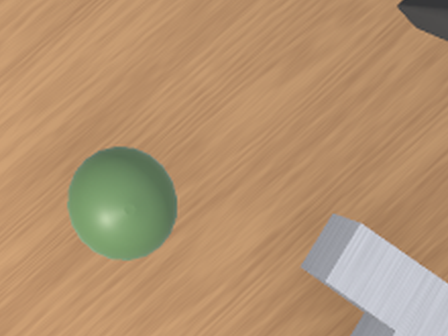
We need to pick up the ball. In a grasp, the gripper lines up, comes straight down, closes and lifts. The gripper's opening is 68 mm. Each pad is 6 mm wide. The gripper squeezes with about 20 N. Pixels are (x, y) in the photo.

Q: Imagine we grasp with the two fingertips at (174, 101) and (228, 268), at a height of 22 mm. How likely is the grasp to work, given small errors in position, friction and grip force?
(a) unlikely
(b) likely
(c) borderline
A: a
